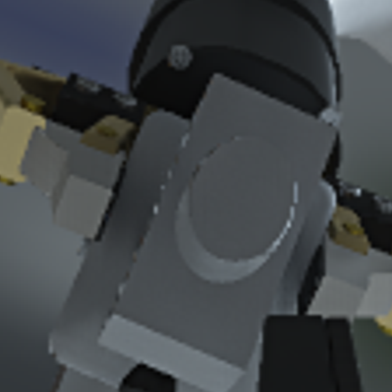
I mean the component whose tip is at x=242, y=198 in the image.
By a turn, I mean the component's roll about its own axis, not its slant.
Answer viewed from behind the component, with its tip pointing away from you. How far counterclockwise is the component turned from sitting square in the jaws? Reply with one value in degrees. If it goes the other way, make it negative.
3
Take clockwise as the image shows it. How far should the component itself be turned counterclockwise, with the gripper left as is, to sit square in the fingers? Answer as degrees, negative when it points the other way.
3
